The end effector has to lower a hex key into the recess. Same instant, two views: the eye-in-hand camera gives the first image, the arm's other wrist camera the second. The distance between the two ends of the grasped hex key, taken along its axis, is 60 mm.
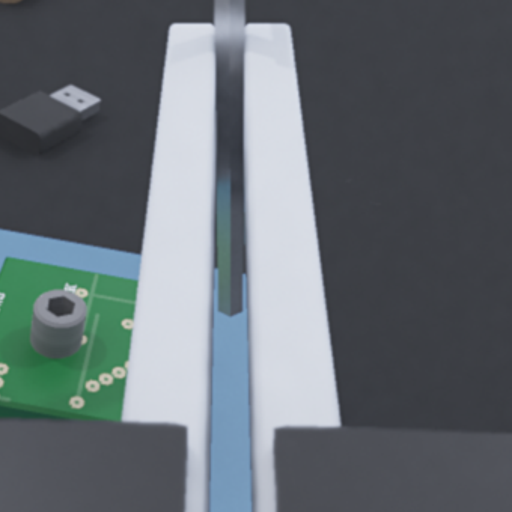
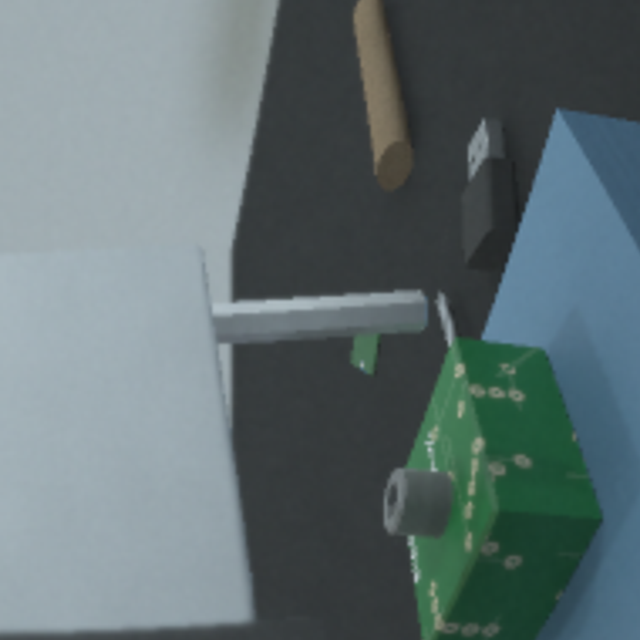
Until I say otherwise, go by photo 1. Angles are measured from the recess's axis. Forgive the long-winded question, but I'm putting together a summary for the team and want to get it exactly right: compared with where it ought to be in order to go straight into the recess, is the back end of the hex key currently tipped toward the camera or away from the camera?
Toward

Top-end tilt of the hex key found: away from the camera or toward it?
The top end is tilted 5° toward the camera.

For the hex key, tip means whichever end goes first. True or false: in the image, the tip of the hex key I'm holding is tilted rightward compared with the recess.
True

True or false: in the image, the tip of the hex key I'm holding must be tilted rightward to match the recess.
False

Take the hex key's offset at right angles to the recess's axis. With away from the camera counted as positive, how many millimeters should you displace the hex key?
-3.0 mm

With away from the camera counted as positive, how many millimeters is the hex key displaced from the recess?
3.0 mm

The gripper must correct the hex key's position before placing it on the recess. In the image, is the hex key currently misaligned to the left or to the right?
To the right

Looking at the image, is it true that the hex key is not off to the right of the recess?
No

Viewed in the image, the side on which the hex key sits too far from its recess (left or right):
Right
